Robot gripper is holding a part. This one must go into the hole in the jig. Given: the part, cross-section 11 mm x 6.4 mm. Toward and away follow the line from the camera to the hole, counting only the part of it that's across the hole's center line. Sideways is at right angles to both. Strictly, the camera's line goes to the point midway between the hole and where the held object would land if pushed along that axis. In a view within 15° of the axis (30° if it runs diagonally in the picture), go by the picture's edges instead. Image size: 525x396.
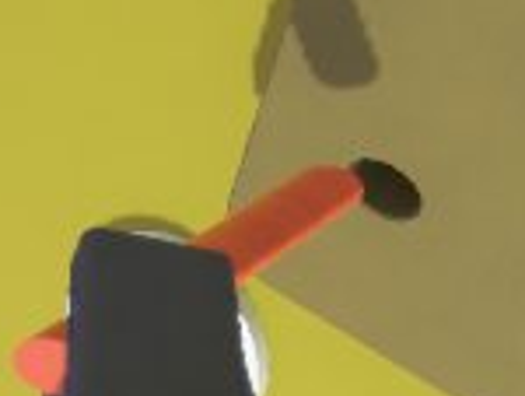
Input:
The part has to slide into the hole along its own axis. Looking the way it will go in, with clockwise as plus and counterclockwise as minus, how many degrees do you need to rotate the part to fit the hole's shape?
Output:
+30°

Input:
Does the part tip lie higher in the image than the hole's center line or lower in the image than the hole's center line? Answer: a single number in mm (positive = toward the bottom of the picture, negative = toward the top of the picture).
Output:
-5

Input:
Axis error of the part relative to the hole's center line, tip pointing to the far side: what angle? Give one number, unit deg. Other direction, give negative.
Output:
1

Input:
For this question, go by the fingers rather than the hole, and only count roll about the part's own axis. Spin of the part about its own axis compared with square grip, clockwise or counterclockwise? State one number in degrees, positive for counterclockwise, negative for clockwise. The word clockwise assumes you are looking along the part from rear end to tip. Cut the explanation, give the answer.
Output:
30

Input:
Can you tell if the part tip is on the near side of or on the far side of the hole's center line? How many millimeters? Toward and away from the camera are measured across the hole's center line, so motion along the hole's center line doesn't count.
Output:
Near side, 3 mm

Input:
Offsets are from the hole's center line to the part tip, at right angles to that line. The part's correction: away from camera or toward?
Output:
Away from the camera.
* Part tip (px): [327, 187]
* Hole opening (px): [381, 189]
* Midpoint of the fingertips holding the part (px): [136, 306]
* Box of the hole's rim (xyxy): [344, 159, 419, 218]
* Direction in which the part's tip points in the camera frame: [0.56, -0.29, 0.77]
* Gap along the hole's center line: 16 mm
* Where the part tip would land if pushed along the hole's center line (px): [378, 151]
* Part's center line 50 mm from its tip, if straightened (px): [117, 339]
